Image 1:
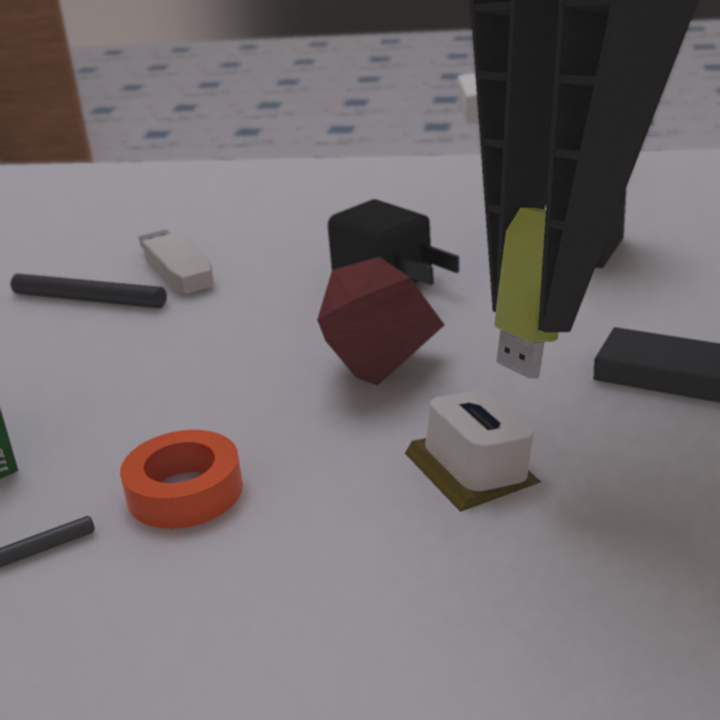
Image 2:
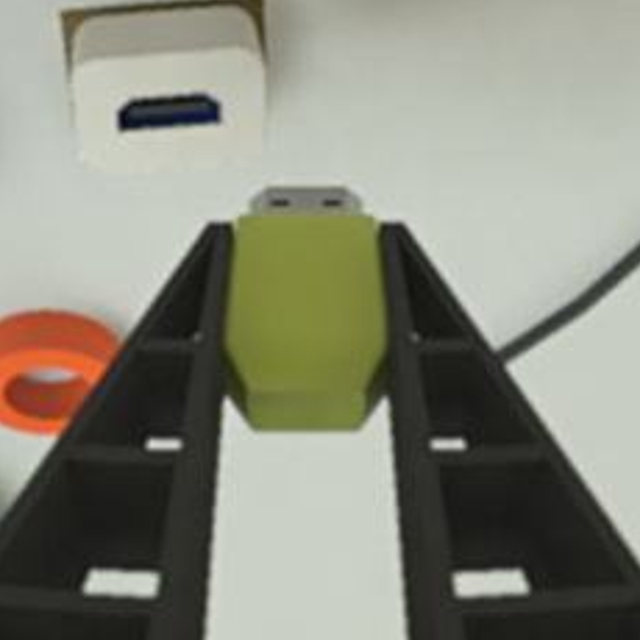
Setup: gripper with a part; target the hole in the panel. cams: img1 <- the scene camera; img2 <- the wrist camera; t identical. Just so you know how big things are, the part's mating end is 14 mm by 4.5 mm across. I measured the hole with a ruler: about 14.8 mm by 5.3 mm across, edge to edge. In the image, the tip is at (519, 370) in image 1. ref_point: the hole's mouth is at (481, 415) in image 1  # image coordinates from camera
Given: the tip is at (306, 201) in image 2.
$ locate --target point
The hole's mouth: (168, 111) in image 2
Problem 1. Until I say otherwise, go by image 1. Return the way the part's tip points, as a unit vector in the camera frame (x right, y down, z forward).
[-0.09, 0.96, 0.25]

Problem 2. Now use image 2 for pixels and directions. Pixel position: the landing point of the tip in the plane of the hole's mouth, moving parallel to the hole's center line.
(282, 113)

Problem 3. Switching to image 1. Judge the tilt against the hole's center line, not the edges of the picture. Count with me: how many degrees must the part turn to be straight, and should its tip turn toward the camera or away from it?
11 degrees, away from the camera.

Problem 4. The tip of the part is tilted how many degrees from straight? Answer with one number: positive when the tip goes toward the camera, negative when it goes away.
+11°

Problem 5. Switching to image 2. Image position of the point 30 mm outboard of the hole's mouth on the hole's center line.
(181, 248)

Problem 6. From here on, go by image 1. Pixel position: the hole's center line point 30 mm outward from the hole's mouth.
(495, 310)

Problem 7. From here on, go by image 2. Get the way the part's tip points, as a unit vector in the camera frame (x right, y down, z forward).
[0.00, -0.48, 0.88]

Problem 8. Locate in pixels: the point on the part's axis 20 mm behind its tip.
(306, 296)

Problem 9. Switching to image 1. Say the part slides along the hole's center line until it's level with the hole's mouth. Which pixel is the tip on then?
(509, 446)

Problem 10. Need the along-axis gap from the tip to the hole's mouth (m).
0.0211 m

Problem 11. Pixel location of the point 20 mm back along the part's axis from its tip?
(531, 288)

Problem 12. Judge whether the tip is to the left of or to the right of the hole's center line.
Right

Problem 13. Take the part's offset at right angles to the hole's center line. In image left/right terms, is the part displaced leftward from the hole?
No

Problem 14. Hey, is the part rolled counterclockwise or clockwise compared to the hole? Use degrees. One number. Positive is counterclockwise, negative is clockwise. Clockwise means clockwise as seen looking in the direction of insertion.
0

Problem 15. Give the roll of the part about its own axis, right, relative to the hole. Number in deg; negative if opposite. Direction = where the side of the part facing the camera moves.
0

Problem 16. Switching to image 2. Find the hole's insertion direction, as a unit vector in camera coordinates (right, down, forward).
[-0.16, -0.57, 0.81]

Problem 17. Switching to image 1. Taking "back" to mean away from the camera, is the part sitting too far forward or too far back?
too far forward

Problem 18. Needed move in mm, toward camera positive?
-14.0 mm

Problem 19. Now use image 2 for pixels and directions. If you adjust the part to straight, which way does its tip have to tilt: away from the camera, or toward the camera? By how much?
Toward the camera, 8 degrees
